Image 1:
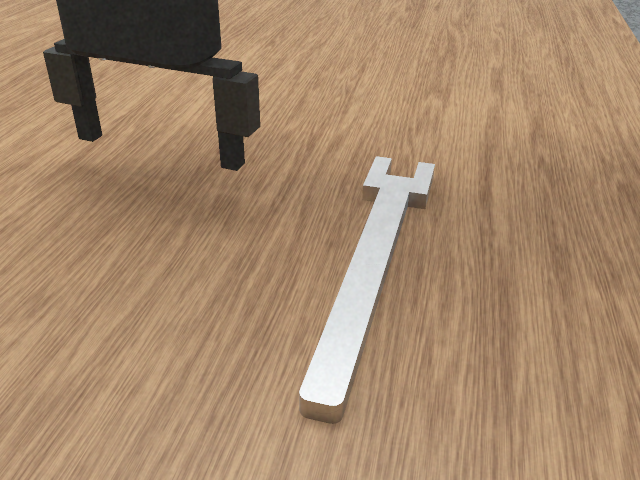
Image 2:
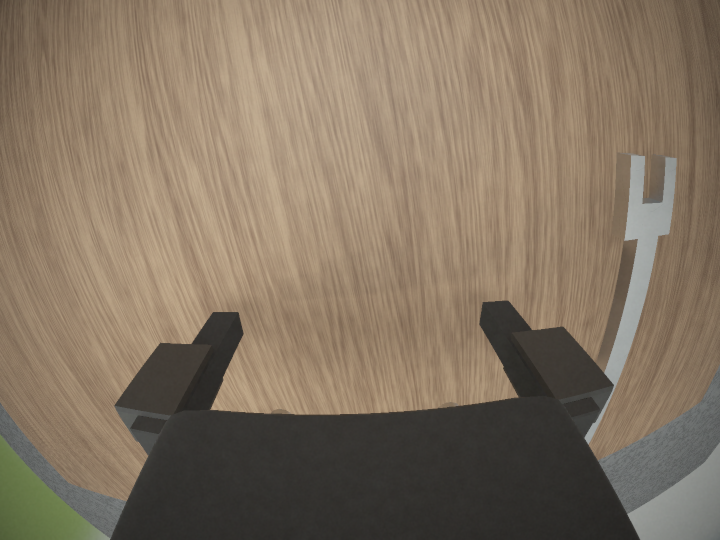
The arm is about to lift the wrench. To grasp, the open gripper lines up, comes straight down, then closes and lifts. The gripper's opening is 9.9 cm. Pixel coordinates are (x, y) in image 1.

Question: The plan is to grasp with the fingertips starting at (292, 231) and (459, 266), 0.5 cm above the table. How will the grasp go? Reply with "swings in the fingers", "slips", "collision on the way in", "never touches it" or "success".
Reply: success
